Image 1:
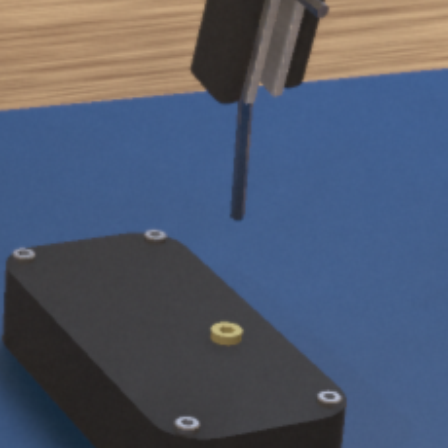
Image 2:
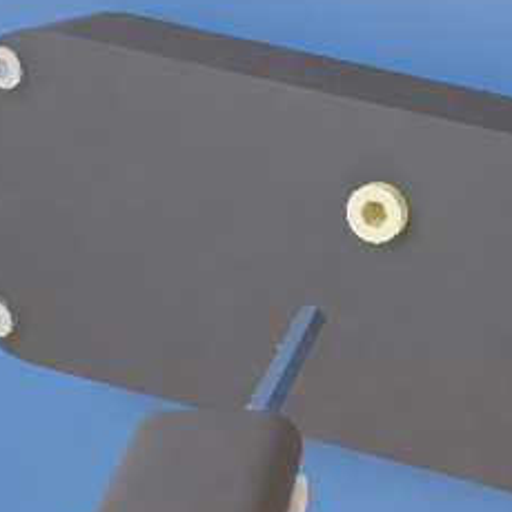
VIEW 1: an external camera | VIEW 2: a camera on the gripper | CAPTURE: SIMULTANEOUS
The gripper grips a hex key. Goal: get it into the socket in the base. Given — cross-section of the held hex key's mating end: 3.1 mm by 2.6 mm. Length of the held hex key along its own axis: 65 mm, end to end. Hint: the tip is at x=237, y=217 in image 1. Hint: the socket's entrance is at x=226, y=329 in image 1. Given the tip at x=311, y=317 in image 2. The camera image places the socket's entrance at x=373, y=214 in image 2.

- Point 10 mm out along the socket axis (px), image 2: x=340, y=234
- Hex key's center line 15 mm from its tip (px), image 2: x=274, y=387
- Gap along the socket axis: 29.3 mm
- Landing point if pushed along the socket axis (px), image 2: x=412, y=246
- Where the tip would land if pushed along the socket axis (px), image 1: x=226, y=341

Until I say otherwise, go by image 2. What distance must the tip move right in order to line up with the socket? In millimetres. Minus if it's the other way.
-4.7

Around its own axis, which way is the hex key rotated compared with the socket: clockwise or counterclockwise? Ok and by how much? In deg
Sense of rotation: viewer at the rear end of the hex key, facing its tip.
Counterclockwise, 8 degrees

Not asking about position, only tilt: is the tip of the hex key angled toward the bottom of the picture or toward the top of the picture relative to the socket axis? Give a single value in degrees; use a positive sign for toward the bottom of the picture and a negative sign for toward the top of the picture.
-9

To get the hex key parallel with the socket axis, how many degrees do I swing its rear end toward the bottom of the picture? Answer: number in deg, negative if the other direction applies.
-9

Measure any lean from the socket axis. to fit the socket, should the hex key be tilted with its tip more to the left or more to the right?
right

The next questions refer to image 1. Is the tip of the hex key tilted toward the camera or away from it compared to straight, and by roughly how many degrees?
Away from the camera, 13°

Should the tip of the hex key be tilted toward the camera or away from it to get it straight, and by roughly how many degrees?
Toward the camera, 13°
